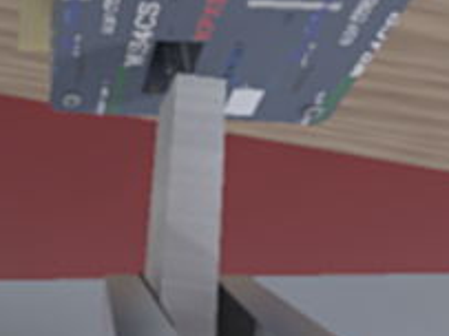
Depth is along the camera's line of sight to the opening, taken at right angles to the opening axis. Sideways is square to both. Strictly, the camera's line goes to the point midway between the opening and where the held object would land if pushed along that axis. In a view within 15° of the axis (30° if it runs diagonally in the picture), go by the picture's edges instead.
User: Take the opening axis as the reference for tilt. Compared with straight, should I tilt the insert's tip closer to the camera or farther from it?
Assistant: Farther from the camera.
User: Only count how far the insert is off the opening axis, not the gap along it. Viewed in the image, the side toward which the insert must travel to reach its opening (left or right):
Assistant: Left
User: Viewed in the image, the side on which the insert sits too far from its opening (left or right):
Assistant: Right
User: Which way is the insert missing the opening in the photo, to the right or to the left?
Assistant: It's missing it to the right.
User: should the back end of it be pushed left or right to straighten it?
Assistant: right
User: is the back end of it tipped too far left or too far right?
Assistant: left
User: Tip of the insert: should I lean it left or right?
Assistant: Left.
